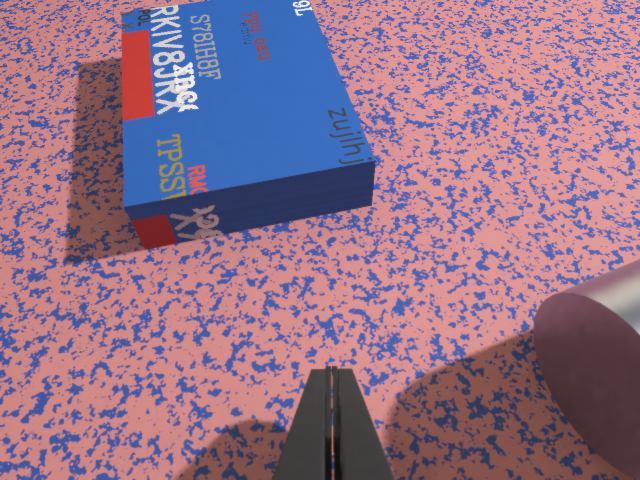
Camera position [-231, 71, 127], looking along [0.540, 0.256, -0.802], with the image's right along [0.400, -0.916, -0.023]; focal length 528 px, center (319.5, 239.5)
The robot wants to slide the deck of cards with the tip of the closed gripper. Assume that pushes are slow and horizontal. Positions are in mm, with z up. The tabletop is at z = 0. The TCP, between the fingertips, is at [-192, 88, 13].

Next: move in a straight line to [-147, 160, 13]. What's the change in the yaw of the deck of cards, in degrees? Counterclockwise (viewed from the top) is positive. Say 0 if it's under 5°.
-15

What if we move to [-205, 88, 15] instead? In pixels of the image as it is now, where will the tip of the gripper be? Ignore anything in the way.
[306, 447]

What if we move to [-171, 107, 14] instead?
[293, 285]

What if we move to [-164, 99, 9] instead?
[333, 284]
